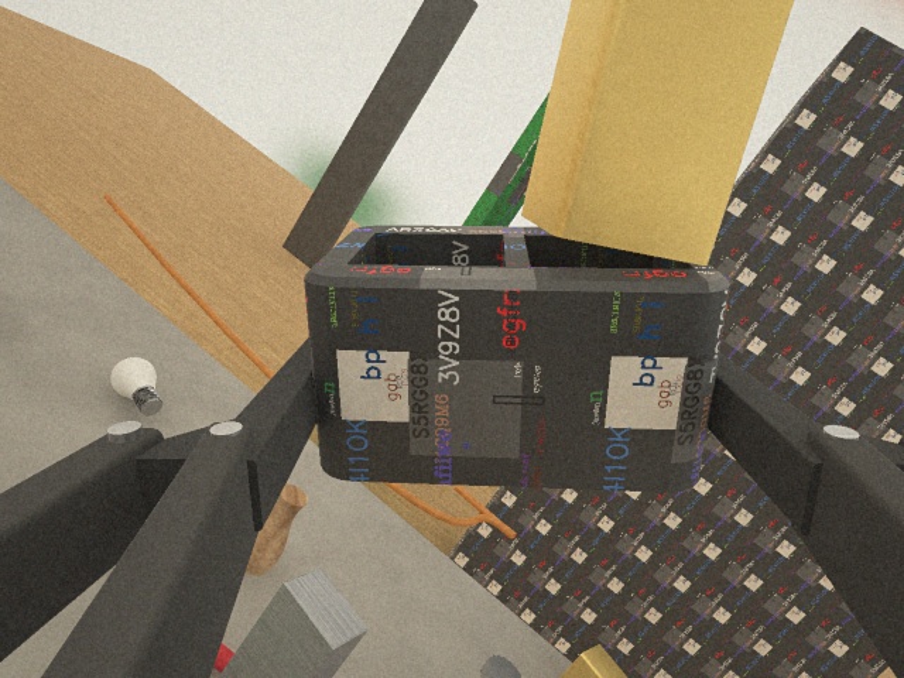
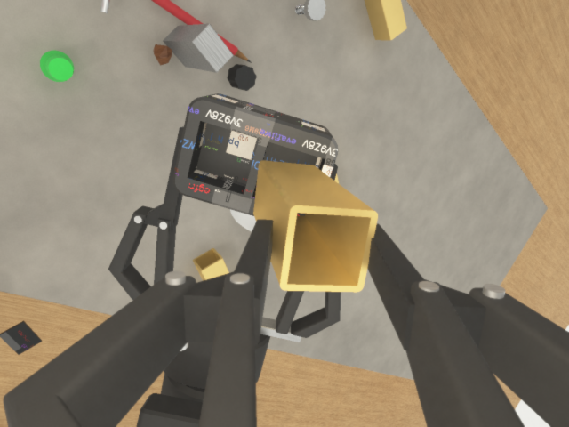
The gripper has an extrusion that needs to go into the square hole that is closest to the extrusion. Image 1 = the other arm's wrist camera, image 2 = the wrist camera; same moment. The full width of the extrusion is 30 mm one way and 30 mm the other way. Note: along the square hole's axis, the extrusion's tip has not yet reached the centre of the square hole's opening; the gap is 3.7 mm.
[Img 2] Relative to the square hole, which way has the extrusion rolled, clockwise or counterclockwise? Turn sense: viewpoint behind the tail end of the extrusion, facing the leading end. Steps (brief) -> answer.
Across its leading end, its midline runs from x=256, y=189 to x=312, y=193
Matched to the square hole, that would run from x=256, y=184 to x=311, y=198
So it's rolled about 10° counterclockwise
So: Counterclockwise
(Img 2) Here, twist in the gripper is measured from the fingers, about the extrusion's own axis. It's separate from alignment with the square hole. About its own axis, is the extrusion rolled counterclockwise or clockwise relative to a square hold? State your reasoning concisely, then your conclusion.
Across its leading end, its midline runs from x=256, y=189 to x=312, y=193
Square in the fingers, that would run from x=255, y=191 to x=312, y=190
So it's rolled about 5° clockwise
So: Clockwise
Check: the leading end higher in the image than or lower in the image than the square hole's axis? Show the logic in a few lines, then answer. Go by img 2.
Leading end at x=284, y=191, square hole at x=288, y=178
Gap along the axis ≈ 3.7 mm
Pushed straight in, it lands at x=284, y=189
Its miss has a component of 10.8 px toward the bottom of the picture
Scale that way ≈ 1.85 px/mm
Offset = 10.8 / 1.85 = 5.8 mm
So: Lower
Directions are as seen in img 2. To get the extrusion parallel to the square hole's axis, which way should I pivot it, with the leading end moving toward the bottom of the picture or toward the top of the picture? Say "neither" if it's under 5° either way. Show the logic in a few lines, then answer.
Leading end at x=284, y=191
50 mm back along its center line: x=308, y=223
If it were straight, that would be at x=281, y=225
The difference has a component of 1.7 px toward the top of the picture
At about 2.35 px/mm, that's 1.7 / 2.35 = 0.7 mm
Its tail end leans asin(0.7 / 50) = 1° that way, so its leading end points toward the bottom of the picture
So: neither
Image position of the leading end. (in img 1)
x=606, y=238
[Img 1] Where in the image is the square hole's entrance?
x=599, y=250
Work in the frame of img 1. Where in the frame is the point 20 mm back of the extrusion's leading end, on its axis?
x=634, y=135
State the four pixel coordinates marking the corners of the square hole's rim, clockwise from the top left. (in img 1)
x=523, y=234, x=655, y=236, x=695, y=269, x=530, y=267
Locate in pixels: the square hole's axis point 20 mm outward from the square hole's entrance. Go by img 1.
x=607, y=151
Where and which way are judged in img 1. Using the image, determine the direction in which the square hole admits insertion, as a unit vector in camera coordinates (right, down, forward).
[0.00, 0.93, 0.36]
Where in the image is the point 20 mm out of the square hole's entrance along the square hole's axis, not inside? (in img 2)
x=287, y=188
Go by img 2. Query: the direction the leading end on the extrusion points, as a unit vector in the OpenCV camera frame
[-0.19, -0.31, 0.93]
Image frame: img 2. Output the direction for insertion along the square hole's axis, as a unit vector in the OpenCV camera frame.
[0.02, -0.33, 0.94]
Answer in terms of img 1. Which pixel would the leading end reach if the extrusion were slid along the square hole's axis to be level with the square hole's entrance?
x=604, y=256
